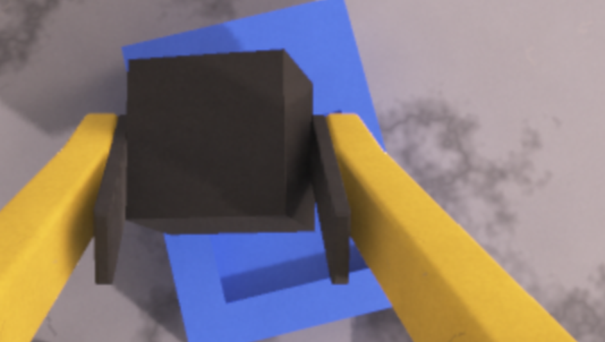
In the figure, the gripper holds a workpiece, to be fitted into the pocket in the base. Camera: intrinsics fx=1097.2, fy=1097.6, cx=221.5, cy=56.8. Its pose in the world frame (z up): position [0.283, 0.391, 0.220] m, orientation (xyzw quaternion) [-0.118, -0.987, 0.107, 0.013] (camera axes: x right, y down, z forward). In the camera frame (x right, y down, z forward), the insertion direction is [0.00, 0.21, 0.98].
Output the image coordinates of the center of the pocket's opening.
(284, 204)
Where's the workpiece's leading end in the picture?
(241, 159)
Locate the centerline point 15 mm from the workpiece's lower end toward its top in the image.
(218, 144)
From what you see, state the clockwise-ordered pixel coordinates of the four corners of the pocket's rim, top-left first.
(188, 146), (341, 109), (382, 264), (225, 303)
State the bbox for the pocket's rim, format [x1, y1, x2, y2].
[188, 109, 382, 303]
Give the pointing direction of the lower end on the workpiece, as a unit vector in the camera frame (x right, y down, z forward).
[0.27, 0.25, 0.93]
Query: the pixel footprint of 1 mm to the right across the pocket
5.4
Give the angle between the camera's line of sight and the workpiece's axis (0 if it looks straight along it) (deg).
18°
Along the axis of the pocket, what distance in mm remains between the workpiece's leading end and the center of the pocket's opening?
Can't tell exactly from nearly end-on: probably 5 to 27 mm. A look from the side would settle it.
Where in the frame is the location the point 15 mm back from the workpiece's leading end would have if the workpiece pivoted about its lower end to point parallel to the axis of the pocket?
(243, 147)
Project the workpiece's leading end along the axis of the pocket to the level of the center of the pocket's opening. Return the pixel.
(240, 167)
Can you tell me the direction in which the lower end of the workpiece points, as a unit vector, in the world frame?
[-0.25, 0.11, -0.96]
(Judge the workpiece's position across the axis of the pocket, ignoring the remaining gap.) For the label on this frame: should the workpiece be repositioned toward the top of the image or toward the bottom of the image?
Bottom
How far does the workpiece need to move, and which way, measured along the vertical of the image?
7 mm toward the bottom
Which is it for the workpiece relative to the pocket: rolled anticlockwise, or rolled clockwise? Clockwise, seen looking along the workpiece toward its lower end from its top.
Clockwise
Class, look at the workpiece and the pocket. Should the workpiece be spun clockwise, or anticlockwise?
anticlockwise
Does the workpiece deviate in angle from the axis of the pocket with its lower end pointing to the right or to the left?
Right
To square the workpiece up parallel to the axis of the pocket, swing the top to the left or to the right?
Right
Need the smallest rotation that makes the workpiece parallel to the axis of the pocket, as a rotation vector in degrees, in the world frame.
[-6, -15, 0]
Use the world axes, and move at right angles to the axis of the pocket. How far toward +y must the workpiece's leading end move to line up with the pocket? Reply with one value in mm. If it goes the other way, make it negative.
+9
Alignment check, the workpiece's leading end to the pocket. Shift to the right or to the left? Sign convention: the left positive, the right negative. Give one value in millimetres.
-8
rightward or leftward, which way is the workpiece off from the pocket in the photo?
leftward
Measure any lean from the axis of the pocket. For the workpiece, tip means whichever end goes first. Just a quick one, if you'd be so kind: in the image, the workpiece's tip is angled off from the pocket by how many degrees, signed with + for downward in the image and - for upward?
+3°
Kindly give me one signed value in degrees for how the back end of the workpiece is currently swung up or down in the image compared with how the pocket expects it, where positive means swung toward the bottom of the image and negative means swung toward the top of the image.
-3°
